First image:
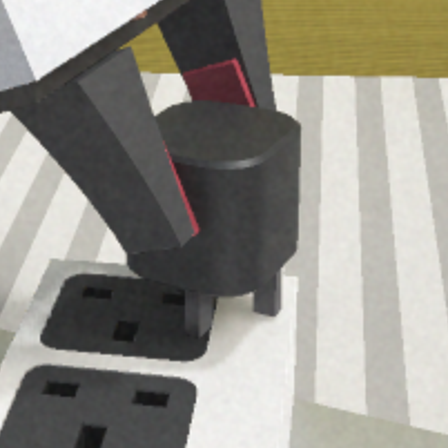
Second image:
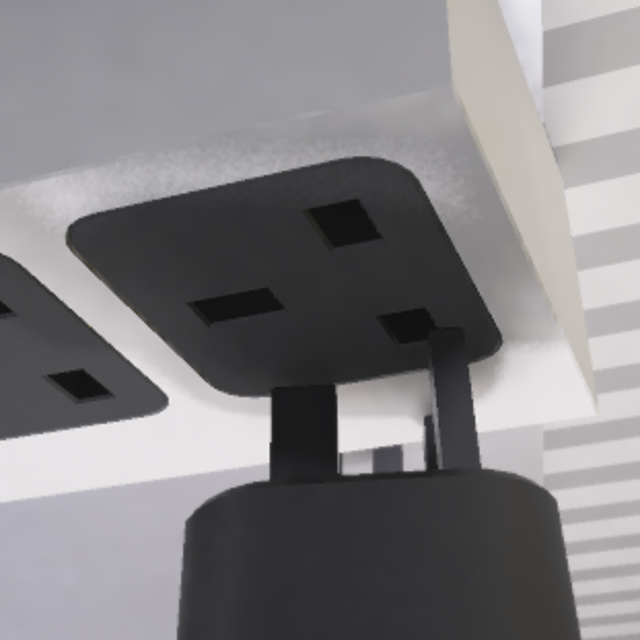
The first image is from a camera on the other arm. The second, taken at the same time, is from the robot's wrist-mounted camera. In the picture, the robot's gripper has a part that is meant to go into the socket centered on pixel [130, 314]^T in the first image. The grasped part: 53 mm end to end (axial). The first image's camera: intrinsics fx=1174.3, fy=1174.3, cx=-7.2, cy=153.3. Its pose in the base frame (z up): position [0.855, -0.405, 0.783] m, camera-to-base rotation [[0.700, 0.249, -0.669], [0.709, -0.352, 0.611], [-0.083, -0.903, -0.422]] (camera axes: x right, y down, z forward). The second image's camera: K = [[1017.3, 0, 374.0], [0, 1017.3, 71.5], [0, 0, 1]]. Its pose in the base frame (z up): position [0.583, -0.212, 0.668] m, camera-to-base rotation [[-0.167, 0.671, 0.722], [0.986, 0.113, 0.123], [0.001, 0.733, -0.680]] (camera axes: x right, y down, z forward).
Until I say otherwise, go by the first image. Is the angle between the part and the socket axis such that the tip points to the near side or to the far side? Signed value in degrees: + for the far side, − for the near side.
-3.2
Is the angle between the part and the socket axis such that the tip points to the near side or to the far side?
Near side
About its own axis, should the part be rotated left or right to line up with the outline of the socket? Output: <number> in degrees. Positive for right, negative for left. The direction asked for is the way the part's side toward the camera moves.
19.1
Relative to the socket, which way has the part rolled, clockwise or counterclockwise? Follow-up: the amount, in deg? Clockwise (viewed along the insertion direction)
19.1° clockwise
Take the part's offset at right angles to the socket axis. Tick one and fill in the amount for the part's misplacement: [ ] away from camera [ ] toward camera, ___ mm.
Toward camera, 3 mm
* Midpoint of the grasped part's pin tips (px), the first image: (212, 318)
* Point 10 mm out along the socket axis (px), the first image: (129, 282)
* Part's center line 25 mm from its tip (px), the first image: (212, 231)
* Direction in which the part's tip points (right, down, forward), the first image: [0.07, 0.93, 0.37]
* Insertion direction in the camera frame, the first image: [0.08, 0.90, 0.42]
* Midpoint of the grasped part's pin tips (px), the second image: (364, 388)
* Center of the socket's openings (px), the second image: (299, 296)
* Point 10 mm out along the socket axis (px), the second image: (294, 381)
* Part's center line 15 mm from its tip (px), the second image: (371, 510)
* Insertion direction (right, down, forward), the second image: [0.00, -0.73, 0.68]
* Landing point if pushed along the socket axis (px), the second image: (364, 380)
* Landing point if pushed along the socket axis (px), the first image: (212, 321)
